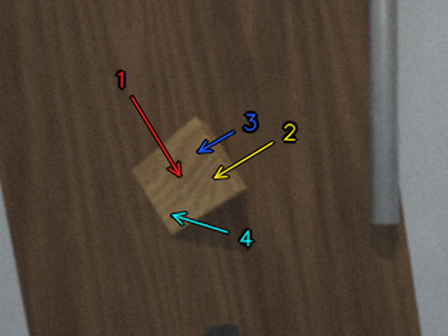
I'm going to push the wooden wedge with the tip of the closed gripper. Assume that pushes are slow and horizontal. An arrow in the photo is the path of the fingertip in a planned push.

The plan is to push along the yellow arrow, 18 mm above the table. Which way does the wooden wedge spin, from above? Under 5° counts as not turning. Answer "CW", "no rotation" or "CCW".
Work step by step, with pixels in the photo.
The push goes from [272, 142] to [215, 177].
In the photo, it goes mostly left.
The center of mass is at [196, 173].
The push's line passes below the center of mass.
Pushing left, below the center of mass, turns it clockwise.
Answer: CW
